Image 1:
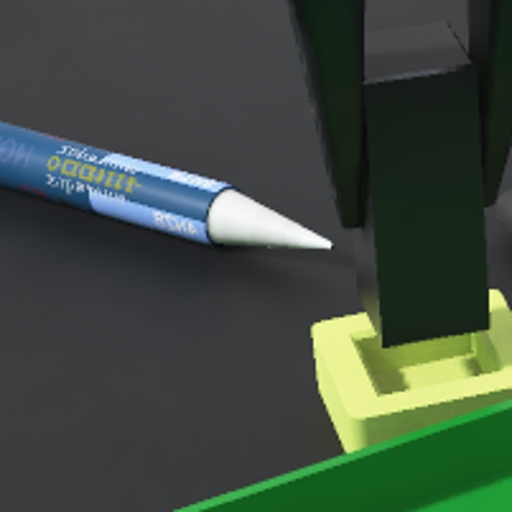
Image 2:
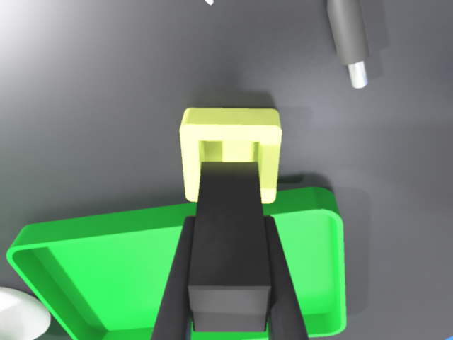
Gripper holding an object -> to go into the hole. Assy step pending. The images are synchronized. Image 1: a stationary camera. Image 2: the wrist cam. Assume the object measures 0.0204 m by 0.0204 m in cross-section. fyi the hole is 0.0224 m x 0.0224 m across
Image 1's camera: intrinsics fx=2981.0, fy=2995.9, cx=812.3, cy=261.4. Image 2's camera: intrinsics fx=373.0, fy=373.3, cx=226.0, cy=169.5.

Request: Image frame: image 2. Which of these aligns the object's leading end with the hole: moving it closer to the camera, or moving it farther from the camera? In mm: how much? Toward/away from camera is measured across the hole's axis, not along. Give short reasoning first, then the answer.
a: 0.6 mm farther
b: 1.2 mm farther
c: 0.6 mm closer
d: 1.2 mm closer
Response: Image 2: leading end at (229, 182), hole at (230, 166)
Image 1: leading end at (423, 315), hole at (426, 351)
Let g be the gap along the axis, d the offset away from image 2's camera, and s the offset to the right in image 2
s ≈ 0.0 mm
In image 2 it looks 6.0 mm out along the axis: 0.59 g + 0.81 d = 6.0
In image 1 it looks 6.8 mm out along the axis: 0.86 g - 0.5 d + 0.07 s = 6.8
Solving: g = 8.6 mm, d = 1.2 mm
Answer: d

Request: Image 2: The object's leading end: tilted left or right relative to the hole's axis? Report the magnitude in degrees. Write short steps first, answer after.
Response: Leading end at (229, 182)
50 mm back along its center line: (229, 298)
If it were straight, that would be at (223, 298)
The difference has a component of 6.0 px right
At about 3.71 px/mm, that's 6.0 / 3.71 = 1.6 mm
Its rear end leans asin(1.6 / 50) = 2° that way, so its leading end points left
Answer: Left, 2°

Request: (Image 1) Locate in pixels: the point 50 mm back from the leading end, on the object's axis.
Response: (408, 70)

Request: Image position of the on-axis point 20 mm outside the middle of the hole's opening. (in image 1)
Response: (417, 258)

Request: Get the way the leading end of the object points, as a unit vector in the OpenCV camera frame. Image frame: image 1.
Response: [-0.01, 0.88, 0.48]

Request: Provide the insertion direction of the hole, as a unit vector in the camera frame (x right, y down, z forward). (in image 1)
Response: [0.02, 0.87, 0.49]

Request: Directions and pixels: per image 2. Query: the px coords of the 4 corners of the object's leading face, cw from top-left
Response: (203, 161), (255, 161), (253, 201), (205, 201)

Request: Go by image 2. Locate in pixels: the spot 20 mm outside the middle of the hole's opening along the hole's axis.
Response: (228, 200)

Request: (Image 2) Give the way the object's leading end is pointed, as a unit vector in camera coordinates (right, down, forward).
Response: [0.01, -0.60, 0.80]

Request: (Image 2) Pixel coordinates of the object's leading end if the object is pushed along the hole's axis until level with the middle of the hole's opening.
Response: (230, 168)

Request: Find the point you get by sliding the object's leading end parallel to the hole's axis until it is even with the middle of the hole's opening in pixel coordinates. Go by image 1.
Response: (427, 354)
